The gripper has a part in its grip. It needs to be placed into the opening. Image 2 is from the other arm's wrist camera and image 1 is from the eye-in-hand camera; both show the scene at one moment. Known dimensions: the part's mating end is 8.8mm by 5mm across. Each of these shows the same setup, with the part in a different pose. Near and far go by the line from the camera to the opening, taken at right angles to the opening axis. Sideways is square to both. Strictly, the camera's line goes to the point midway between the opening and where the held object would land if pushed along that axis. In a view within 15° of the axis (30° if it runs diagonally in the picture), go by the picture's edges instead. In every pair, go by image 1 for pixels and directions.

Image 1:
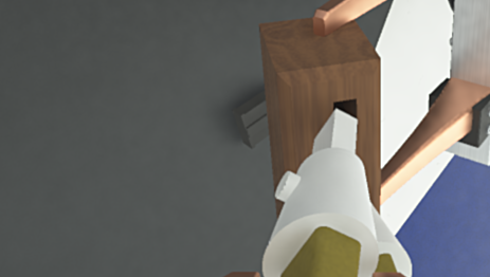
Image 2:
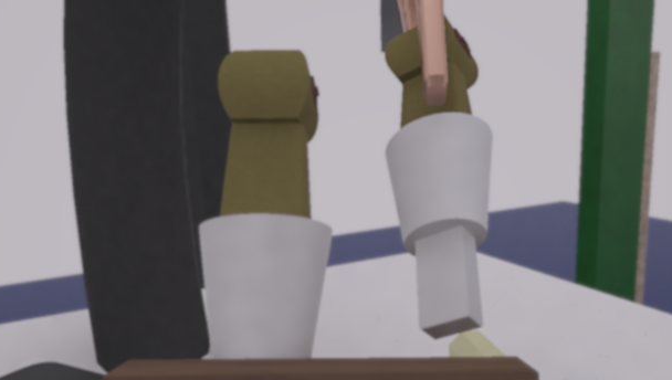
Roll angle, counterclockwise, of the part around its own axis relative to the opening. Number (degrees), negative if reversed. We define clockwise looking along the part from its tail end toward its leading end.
-31.8
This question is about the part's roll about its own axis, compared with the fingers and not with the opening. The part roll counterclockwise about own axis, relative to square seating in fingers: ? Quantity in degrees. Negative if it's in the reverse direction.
-31.8
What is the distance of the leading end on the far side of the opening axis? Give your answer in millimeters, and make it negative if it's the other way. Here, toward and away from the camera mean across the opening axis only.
-3
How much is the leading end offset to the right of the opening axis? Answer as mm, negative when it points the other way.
-3

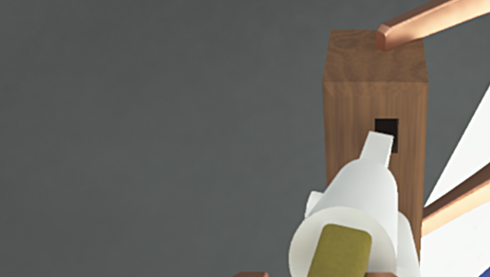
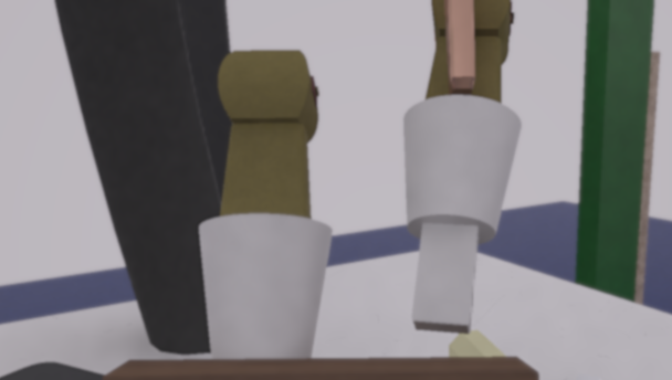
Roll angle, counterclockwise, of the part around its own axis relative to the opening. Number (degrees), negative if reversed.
-8.3
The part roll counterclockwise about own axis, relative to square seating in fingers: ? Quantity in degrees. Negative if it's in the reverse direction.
-8.9
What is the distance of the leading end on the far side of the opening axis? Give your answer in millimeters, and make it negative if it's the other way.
0
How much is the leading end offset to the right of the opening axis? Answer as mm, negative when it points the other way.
-2

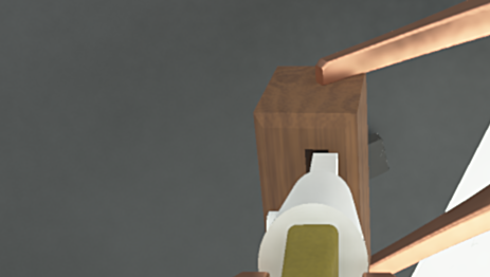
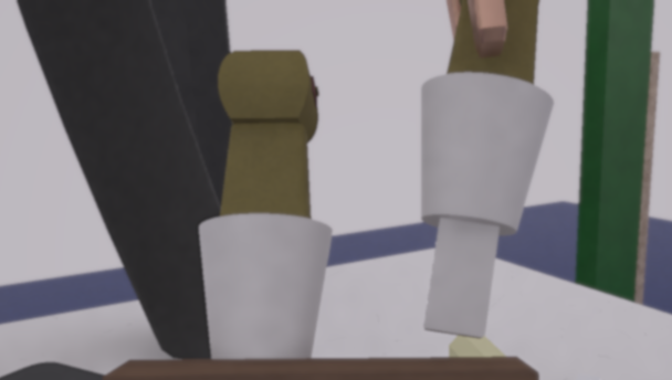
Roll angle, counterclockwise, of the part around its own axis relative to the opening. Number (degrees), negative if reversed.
-1.2
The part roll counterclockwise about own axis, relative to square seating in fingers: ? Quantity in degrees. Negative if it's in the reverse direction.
-0.2
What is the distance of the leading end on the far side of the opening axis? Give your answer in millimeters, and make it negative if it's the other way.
-2
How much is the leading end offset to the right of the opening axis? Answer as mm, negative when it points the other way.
2

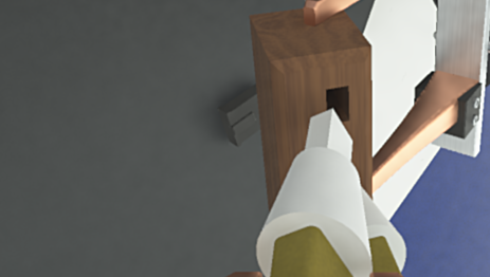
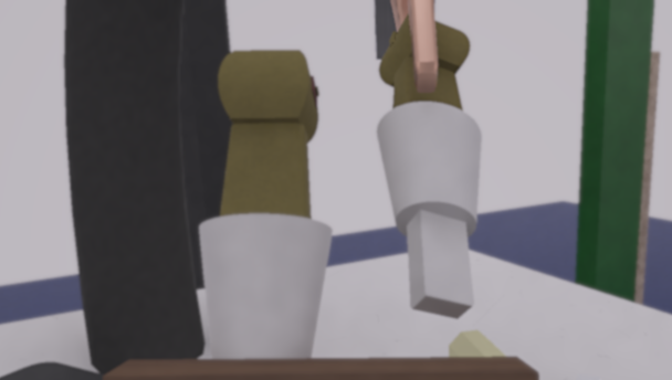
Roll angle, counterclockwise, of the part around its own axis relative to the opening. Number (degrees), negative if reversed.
26.0
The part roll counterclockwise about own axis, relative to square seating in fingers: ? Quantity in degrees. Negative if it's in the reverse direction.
26.0
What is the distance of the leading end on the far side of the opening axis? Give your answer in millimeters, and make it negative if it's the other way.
-2
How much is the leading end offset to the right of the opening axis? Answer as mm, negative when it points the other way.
-3

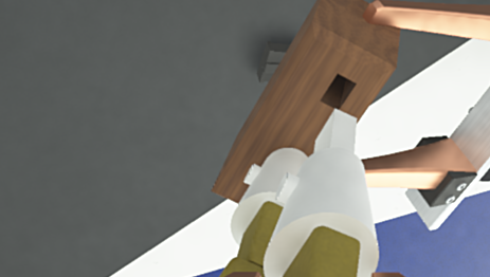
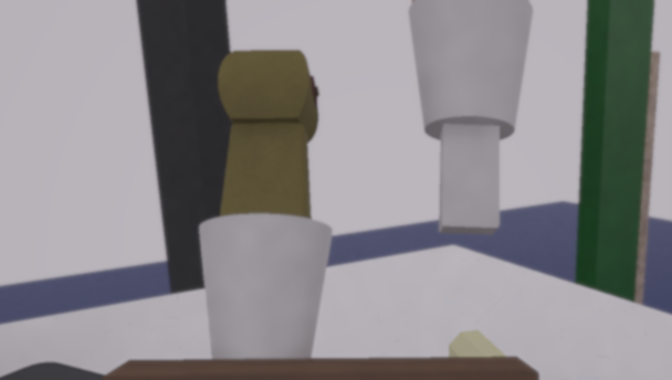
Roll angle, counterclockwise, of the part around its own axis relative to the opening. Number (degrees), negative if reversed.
1.5
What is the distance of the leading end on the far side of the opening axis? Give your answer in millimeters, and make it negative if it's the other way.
-4
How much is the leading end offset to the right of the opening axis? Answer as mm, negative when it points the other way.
2

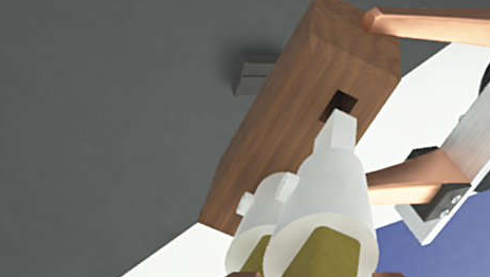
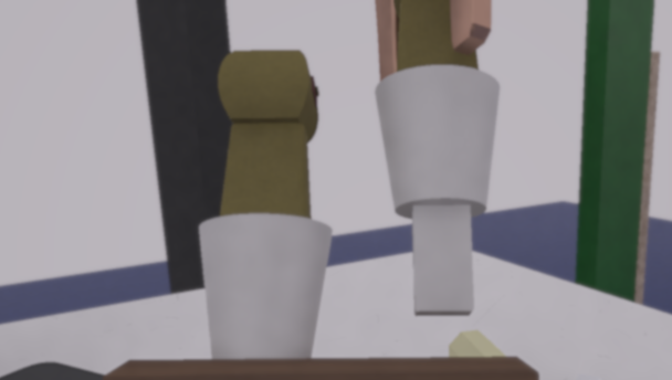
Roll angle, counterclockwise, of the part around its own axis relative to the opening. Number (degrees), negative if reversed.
0.0
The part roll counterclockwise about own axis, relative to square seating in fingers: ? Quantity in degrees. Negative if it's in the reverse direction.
-30.0
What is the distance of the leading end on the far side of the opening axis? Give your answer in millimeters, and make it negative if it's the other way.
0
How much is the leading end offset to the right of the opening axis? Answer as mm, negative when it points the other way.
0
